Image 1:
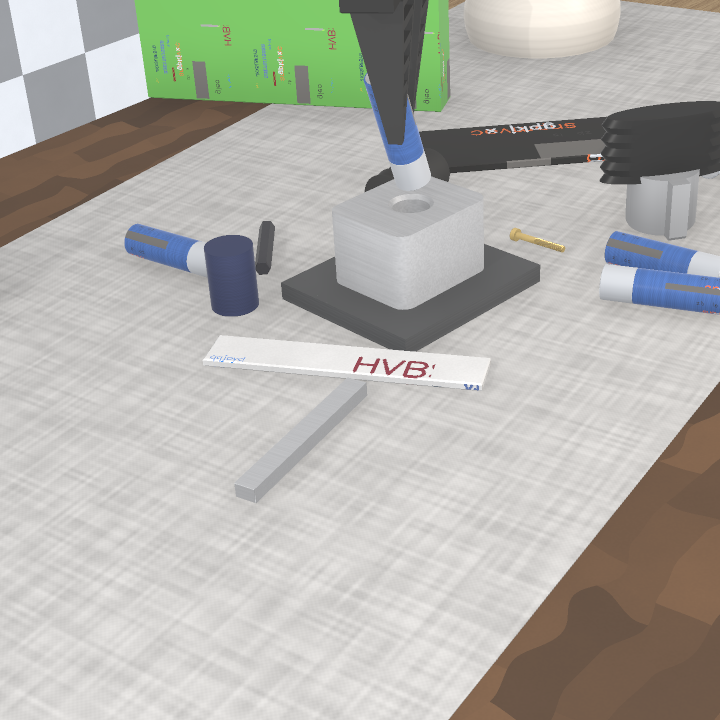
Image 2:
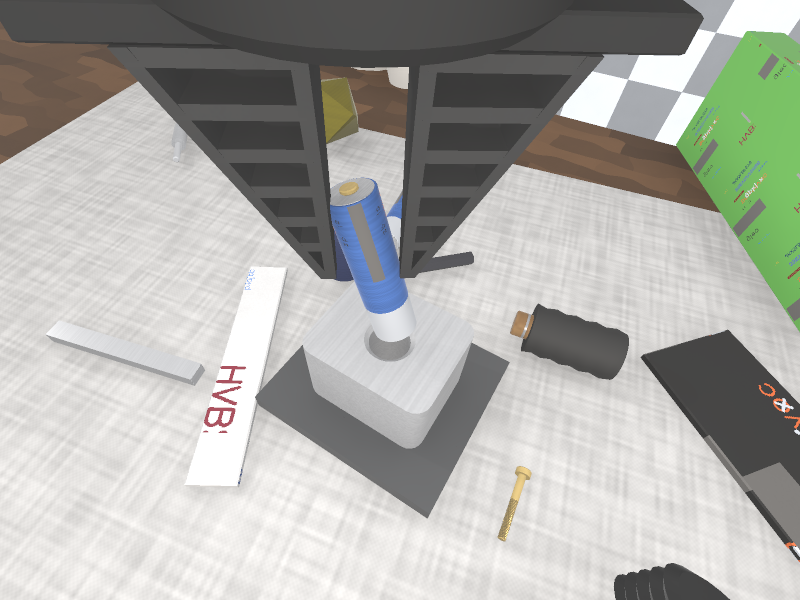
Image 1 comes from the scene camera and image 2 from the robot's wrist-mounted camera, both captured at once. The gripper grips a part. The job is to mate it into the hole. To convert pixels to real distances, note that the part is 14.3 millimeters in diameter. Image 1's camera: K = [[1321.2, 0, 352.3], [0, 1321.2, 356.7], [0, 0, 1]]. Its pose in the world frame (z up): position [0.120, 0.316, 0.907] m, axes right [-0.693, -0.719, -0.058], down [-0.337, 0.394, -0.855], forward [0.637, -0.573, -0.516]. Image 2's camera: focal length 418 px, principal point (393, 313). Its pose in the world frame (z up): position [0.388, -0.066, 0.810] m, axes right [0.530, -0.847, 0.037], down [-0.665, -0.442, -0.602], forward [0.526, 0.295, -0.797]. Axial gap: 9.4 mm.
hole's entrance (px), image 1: (411, 203)
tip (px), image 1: (413, 179)
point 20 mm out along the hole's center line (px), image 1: (409, 156)
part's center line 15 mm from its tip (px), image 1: (404, 149)
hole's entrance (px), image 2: (389, 339)
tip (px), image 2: (395, 326)
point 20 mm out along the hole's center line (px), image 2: (391, 303)
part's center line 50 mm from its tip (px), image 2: (349, 191)
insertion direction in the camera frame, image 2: [-0.04, 0.60, 0.80]
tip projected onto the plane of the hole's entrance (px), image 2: (394, 342)
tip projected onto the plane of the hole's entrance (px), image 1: (414, 201)
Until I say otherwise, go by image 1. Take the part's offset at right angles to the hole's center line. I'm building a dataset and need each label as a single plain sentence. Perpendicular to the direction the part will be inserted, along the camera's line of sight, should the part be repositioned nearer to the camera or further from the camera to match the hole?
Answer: It should be repositioned nearer to the camera.
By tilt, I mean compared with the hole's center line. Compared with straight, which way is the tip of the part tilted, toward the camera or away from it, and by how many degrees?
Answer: Away from the camera, 14°
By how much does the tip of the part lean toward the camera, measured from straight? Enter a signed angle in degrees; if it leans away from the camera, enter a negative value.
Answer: -14°
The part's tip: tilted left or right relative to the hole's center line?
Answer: right
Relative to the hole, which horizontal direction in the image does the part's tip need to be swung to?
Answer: Left
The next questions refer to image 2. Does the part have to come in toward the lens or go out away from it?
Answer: out
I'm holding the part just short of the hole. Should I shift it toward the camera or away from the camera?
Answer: I should shift it away from the camera.
